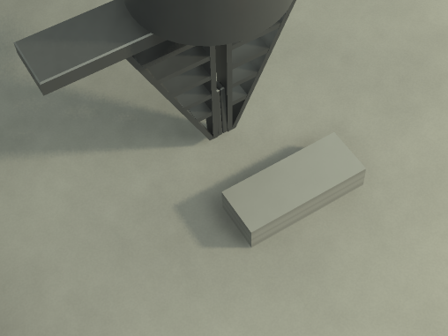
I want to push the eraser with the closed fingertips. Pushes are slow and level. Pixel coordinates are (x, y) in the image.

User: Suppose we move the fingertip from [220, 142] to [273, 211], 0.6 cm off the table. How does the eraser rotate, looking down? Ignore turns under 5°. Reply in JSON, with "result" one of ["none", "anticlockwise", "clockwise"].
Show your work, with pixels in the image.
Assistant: In the image, it goes mostly down.
The center of mass is at [294, 188].
The push's line passes left of the center of mass.
Pushing down, left of the center of mass, turns it counterclockwise.
Answer: {"result": "anticlockwise"}
